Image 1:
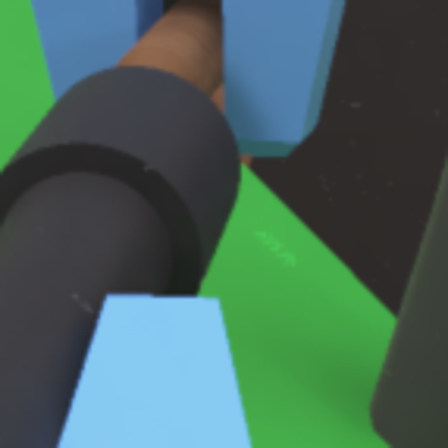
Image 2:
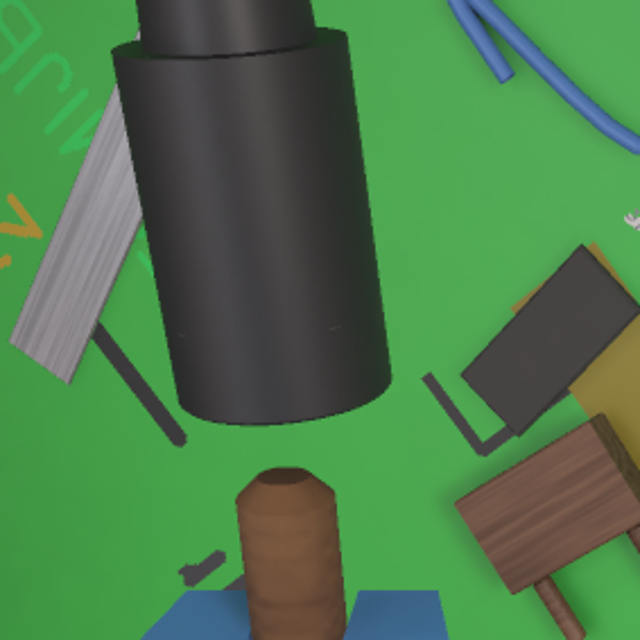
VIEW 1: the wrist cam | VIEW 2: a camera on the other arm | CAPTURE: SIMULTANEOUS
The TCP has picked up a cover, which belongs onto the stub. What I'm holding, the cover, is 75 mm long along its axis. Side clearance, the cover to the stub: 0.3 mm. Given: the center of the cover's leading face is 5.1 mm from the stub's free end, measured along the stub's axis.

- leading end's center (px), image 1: (139, 165)
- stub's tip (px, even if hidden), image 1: (150, 97)
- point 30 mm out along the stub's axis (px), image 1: (62, 198)
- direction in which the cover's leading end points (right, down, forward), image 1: [-0.02, -0.38, 0.93]
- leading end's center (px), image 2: (287, 391)
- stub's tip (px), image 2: (283, 475)
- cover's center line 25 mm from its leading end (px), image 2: (229, 37)
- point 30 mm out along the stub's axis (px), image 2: (237, 46)
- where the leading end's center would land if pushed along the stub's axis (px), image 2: (293, 456)
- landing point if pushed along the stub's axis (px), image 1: (152, 149)
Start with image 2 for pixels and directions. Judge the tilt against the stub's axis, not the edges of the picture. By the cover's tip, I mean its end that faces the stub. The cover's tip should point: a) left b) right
a
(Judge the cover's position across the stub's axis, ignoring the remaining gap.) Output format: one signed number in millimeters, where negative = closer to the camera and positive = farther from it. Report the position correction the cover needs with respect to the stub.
-4.1
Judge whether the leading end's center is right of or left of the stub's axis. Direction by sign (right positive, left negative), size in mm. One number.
0.9
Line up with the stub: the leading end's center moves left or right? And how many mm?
left, 0.9 mm
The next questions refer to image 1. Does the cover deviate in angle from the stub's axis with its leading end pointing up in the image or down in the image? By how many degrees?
0 degrees
